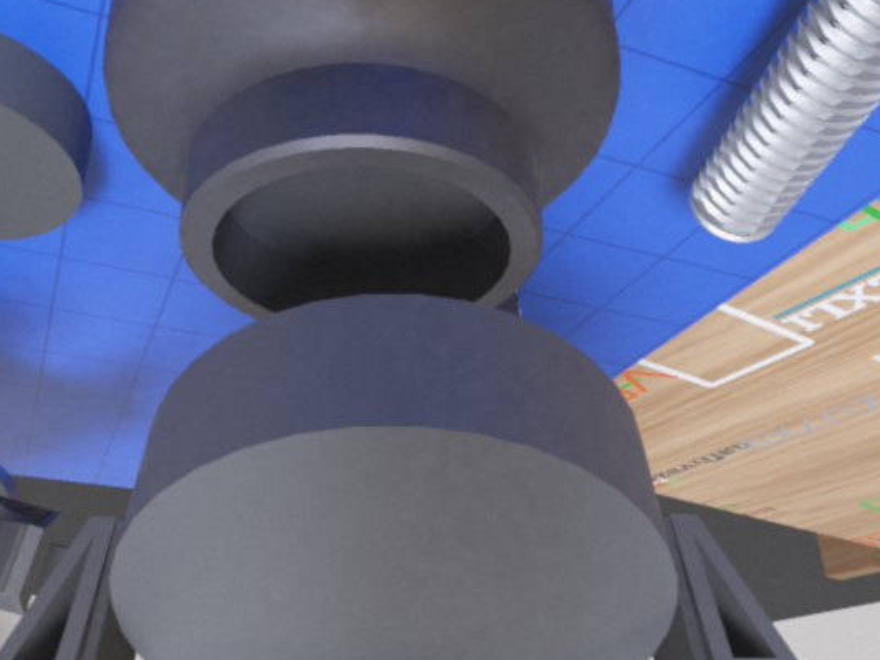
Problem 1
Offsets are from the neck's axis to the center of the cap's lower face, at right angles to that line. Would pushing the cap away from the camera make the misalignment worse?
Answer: No

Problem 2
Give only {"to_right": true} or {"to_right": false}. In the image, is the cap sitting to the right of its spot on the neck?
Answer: {"to_right": true}

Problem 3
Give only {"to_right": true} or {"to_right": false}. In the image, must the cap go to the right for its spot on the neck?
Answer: {"to_right": false}

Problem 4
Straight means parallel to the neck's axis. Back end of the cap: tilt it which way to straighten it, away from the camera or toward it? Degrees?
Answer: Away from the camera, 21°

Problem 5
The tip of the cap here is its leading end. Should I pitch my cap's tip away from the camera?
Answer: No.

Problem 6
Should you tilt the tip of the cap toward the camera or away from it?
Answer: toward
